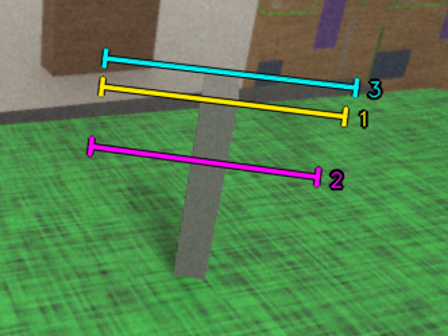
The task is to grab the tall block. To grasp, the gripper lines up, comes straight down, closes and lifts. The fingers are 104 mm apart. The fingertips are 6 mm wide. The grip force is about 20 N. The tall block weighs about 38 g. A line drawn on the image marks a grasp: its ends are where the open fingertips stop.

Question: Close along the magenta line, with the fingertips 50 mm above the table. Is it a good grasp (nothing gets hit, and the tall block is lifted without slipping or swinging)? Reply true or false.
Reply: true
